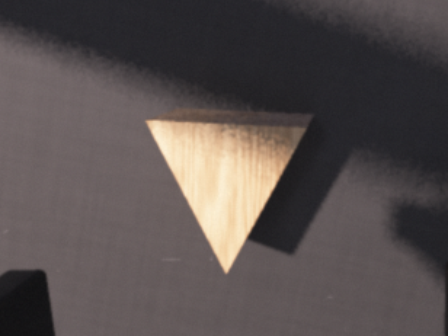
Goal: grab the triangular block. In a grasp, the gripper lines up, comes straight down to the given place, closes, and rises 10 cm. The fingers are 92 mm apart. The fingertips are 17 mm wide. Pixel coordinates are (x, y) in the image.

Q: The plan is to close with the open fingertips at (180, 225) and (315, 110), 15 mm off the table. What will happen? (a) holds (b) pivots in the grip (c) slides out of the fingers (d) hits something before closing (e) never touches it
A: a
